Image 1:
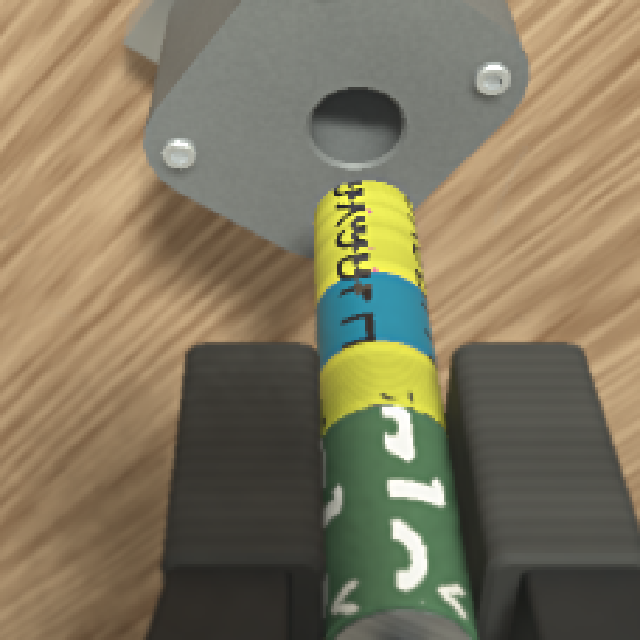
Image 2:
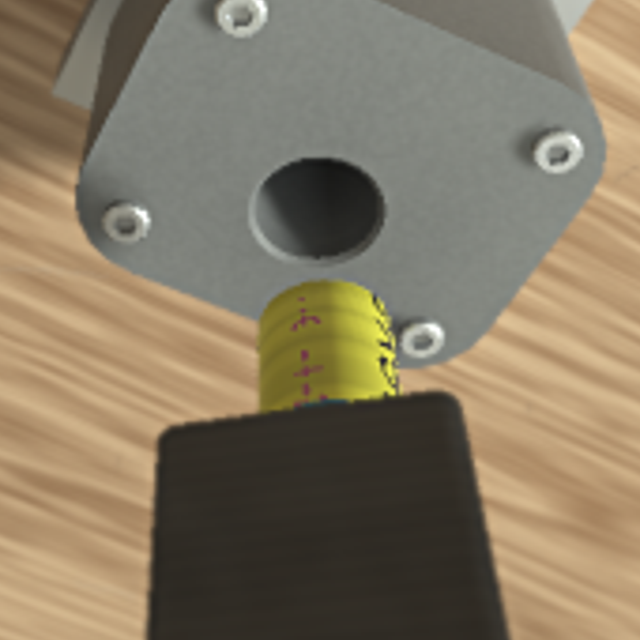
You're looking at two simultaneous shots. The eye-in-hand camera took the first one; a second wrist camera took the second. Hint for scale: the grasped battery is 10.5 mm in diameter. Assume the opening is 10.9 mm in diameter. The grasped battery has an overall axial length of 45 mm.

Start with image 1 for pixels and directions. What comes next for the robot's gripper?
It's lined up and straight, so push it straight in.
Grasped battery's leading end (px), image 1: [363, 217]
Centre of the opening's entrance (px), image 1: [356, 129]
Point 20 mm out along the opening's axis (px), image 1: [366, 248]
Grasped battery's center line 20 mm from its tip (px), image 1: [377, 370]
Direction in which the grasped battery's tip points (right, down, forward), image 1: [0.00, -0.53, 0.85]
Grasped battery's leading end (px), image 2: [324, 329]
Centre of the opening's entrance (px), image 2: [316, 212]
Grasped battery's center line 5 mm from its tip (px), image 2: [327, 373]
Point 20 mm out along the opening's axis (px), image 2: [326, 369]
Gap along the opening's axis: 15 mm
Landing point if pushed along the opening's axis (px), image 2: [317, 212]
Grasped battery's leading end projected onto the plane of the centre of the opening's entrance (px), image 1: [356, 128]
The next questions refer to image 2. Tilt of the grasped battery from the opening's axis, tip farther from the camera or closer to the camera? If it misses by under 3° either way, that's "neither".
neither
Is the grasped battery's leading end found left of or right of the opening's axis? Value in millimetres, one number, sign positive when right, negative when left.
0
